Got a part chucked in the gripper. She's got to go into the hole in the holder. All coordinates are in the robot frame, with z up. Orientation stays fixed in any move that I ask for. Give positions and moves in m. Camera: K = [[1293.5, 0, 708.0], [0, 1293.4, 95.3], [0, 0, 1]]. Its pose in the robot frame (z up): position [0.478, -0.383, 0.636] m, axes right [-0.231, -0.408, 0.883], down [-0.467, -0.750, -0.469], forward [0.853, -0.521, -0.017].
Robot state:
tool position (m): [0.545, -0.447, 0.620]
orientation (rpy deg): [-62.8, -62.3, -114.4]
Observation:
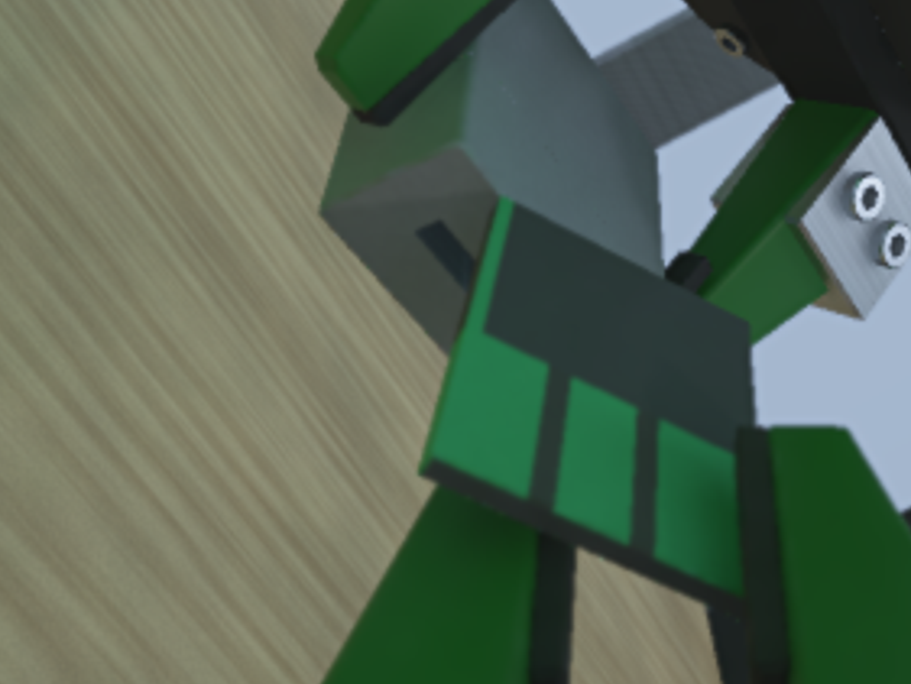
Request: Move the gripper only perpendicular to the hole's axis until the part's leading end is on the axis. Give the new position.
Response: [0.547, -0.449, 0.608]
